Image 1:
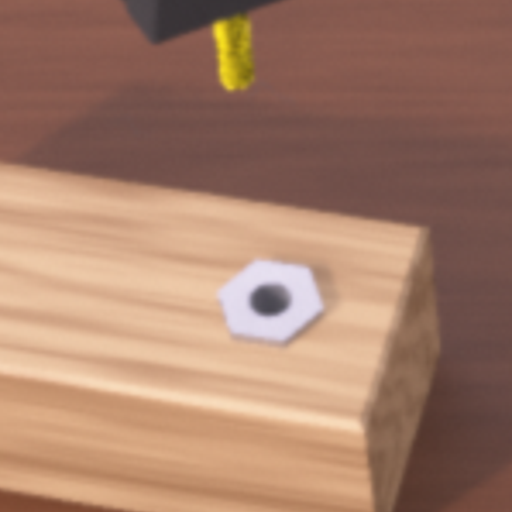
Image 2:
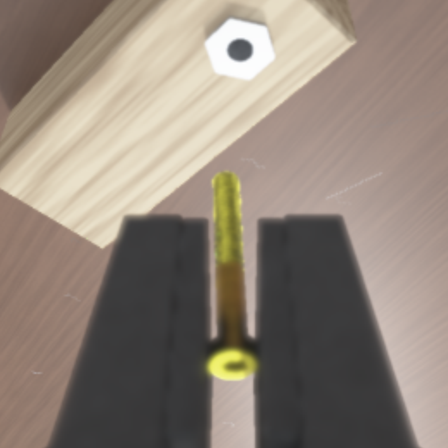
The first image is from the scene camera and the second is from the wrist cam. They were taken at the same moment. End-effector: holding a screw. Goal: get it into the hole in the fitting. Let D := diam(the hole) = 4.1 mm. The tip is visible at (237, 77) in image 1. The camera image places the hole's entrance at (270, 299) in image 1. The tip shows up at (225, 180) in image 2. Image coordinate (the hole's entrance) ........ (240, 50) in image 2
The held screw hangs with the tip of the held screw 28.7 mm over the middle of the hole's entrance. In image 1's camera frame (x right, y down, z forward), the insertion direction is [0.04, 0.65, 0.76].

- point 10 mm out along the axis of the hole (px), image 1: (260, 231)
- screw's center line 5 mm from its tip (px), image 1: (233, 39)
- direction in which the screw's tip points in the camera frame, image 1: [0.02, 0.63, 0.78]
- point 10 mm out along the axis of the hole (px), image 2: (240, 90)
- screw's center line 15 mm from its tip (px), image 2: (230, 279)
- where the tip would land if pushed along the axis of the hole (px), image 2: (227, 45)
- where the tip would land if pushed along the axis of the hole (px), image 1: (267, 283)

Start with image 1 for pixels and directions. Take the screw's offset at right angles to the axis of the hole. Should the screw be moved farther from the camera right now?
No

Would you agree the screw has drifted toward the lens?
No

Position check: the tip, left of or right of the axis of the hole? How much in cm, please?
0.00 cm
